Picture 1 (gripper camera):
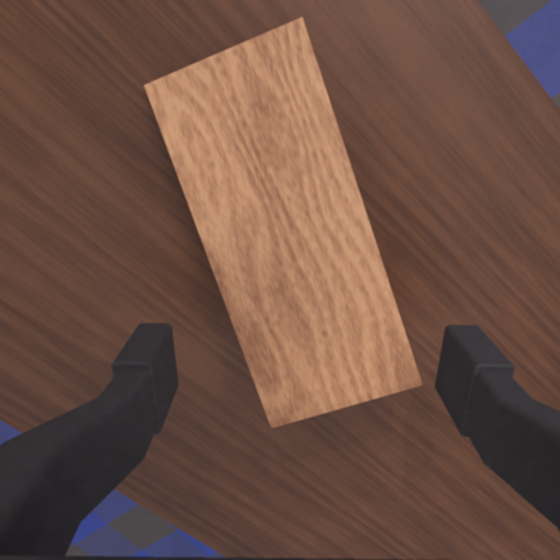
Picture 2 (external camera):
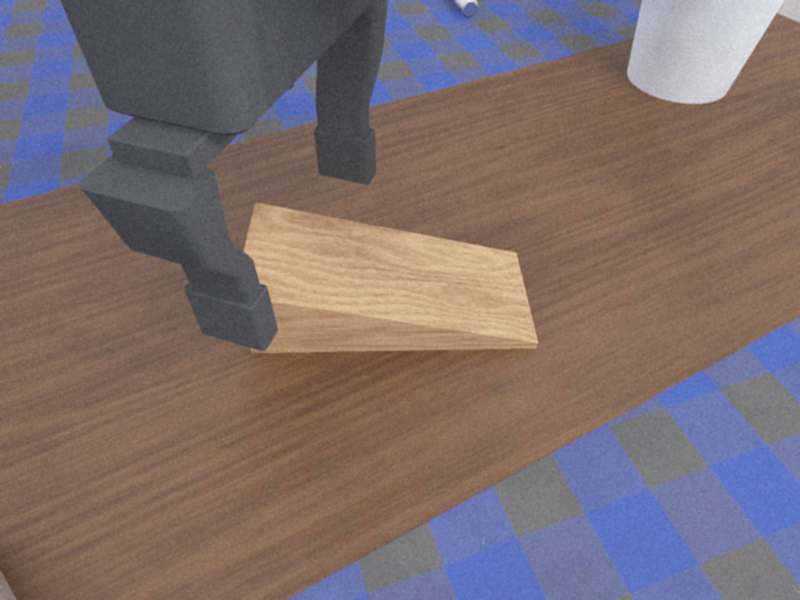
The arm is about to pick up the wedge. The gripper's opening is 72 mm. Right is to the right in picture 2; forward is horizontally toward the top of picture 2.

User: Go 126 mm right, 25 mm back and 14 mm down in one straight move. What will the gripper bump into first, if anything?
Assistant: Nothing
